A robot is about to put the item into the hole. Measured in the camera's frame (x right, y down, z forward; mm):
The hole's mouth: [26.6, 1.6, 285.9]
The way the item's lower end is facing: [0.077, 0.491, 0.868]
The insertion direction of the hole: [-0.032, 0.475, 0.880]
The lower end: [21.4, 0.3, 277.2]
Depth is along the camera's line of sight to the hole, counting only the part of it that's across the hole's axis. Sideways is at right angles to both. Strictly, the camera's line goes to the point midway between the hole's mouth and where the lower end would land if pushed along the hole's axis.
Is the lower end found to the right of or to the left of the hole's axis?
left
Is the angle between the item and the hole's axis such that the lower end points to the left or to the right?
right
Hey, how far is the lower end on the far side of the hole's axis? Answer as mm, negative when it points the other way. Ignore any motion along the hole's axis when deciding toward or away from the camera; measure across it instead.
-4
